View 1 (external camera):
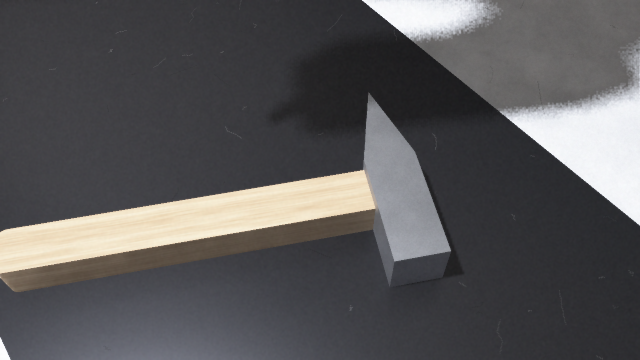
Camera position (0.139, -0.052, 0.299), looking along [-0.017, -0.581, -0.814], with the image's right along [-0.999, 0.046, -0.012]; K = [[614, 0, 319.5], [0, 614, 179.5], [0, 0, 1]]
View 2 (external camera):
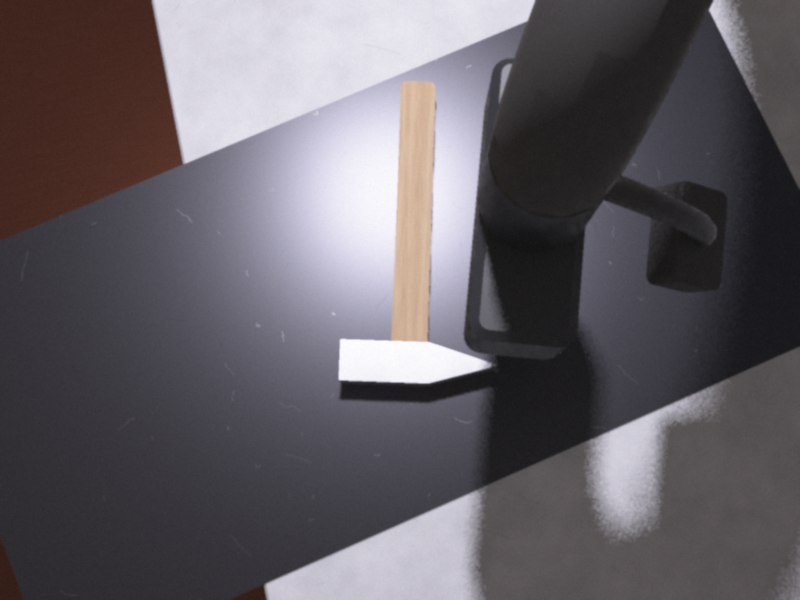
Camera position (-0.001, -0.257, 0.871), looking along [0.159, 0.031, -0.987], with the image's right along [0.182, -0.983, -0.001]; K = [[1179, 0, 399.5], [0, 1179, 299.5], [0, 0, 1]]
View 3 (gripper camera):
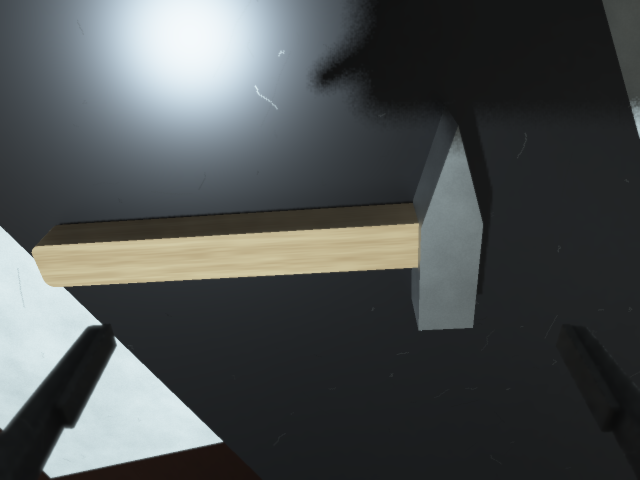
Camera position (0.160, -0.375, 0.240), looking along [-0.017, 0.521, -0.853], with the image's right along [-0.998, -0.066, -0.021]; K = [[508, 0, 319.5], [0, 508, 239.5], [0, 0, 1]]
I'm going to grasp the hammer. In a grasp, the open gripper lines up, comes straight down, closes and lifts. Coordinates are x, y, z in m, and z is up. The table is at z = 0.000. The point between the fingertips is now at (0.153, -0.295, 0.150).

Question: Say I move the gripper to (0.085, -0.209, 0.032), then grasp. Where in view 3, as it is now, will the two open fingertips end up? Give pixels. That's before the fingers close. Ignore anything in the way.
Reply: (352, 313) and (551, 313)

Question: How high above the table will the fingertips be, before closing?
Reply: 0.032 m

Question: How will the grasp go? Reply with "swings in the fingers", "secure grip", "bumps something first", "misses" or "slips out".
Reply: misses

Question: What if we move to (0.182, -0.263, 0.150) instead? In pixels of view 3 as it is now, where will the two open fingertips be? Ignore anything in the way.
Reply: (23, 417) and (410, 419)

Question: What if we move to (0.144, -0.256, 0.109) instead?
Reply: (202, 338) and (503, 339)

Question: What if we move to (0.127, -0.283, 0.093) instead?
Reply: (256, 252) and (558, 251)

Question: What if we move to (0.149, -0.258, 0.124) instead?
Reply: (175, 366) and (502, 367)

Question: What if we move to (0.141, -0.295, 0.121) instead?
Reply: (194, 267) and (561, 266)

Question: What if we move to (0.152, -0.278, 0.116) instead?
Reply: (167, 301) and (501, 301)

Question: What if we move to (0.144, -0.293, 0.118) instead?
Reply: (187, 266) and (543, 265)
